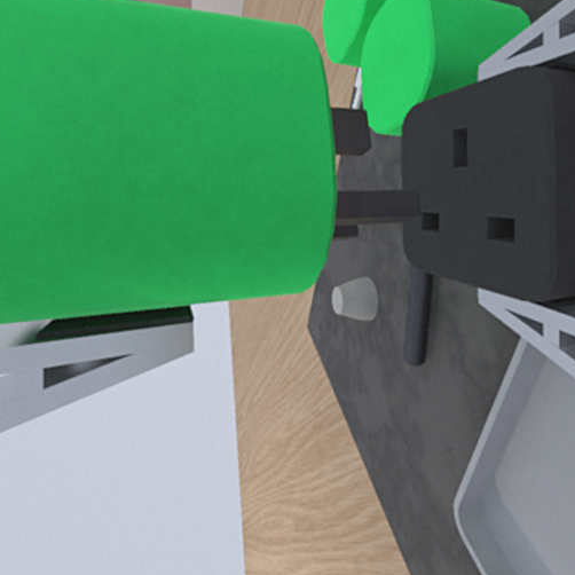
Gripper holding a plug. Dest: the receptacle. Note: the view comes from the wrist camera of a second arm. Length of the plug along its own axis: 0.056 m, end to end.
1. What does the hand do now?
Twist the plug 13° clockwise, as seen from its tail end. Shift the plug 0.002 m down in the image and 0.004 m away from the camera. Then slide it straight in.
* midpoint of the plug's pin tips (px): [370, 169]
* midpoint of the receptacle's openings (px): [459, 181]
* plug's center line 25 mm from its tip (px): [238, 168]
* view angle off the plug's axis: 62°
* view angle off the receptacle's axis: 50°
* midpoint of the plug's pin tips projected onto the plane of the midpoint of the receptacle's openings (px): [470, 171]
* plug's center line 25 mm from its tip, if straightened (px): [238, 168]
